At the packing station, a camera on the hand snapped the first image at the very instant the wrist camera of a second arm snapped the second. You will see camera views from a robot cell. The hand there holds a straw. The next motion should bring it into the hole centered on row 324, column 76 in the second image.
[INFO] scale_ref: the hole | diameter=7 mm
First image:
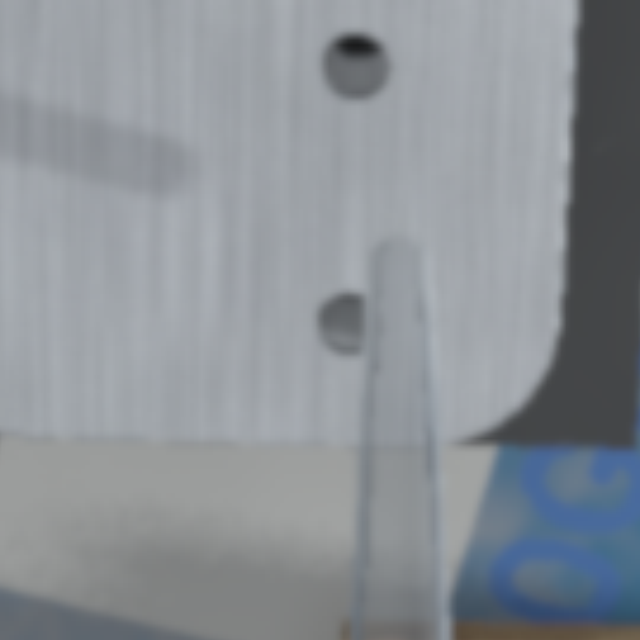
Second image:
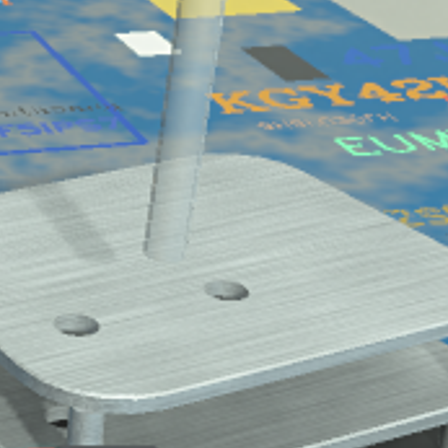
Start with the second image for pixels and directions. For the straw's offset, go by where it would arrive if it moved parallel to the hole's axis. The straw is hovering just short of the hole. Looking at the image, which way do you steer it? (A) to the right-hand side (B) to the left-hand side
B
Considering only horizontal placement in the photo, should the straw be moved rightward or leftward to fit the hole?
It should be moved leftward.
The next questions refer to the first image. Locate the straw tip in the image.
[399, 266]
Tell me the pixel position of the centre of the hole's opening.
[349, 324]
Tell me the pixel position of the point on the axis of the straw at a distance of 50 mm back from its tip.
[400, 474]
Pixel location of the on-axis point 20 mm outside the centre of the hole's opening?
[344, 401]
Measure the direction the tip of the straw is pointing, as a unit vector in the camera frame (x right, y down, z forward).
[-0.01, -0.24, 0.97]
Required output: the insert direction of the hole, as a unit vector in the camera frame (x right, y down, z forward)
[-0.01, -0.27, 0.96]
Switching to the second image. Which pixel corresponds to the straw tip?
[164, 253]
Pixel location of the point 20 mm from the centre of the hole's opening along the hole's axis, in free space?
[87, 205]
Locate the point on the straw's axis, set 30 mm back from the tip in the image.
[193, 59]
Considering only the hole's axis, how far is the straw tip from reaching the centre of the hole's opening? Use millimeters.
12.1 mm
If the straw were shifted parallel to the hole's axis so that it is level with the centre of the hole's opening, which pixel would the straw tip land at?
[155, 325]
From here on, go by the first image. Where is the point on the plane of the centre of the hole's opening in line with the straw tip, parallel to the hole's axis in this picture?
[399, 226]
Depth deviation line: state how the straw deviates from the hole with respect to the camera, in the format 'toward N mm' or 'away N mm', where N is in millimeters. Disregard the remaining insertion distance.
toward 10.9 mm
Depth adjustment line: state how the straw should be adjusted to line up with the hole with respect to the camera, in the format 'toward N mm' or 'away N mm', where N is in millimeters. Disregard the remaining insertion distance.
away 10.9 mm
